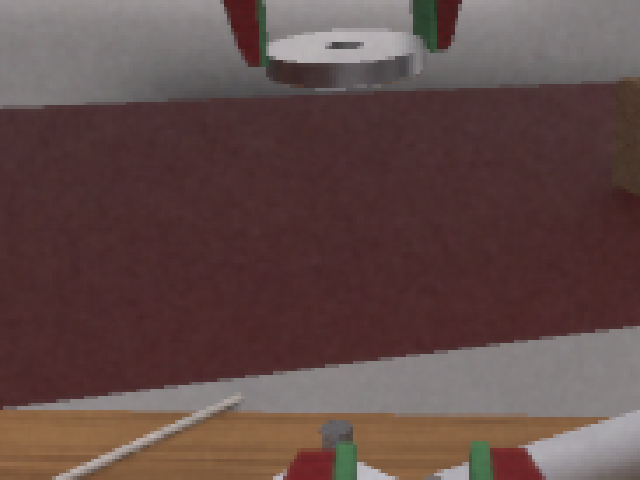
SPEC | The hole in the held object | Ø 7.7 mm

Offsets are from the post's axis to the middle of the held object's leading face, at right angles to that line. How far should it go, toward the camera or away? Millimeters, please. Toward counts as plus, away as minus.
+3.2 mm
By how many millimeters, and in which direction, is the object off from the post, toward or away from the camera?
3.2 mm away from the camera
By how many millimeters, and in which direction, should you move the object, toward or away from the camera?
3.2 mm toward the camera
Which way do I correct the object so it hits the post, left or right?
left
